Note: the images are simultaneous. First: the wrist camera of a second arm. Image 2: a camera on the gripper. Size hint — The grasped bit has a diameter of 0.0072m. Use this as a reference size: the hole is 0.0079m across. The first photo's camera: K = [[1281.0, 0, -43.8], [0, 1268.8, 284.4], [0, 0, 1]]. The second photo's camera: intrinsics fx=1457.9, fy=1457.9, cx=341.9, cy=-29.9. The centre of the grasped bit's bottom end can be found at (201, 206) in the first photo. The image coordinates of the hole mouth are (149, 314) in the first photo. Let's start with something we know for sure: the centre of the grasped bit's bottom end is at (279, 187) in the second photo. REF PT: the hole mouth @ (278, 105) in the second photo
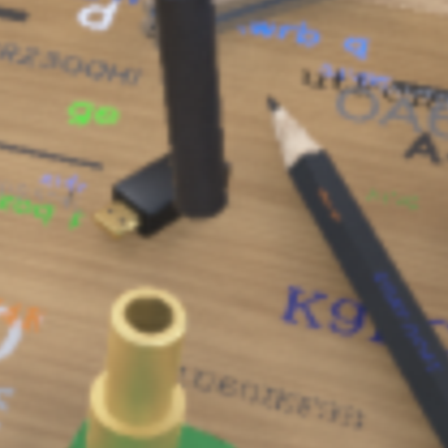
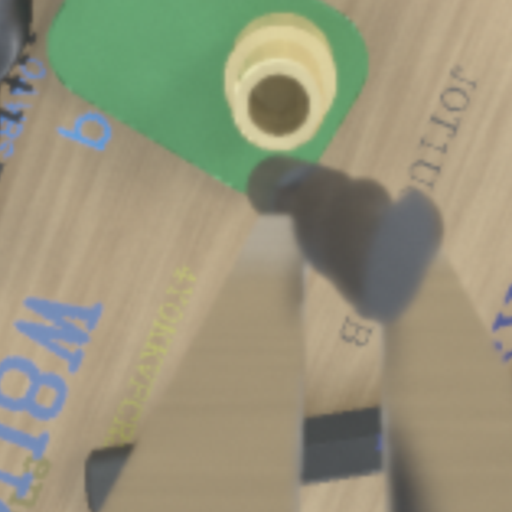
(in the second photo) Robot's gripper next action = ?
Tilt the grasped bit's rear end 5.0 deg left and 9.5 deg toward the bottom of the picture, pivoting on its leading end. Move the grasped bit 5.5 mm toward the top of the picture. Then slide it straight in.
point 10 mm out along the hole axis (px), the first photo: (155, 271)
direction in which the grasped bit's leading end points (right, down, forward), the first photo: [0.20, 0.71, 0.68]
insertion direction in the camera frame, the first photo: [0.03, 0.66, 0.75]
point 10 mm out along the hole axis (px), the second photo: (277, 118)
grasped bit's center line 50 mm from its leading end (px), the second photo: (330, 217)
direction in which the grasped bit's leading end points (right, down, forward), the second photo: [-0.12, 0.10, 0.99]
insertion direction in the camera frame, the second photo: [-0.03, -0.06, 1.00]
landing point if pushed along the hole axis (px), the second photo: (281, 148)
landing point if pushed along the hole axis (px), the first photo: (184, 311)
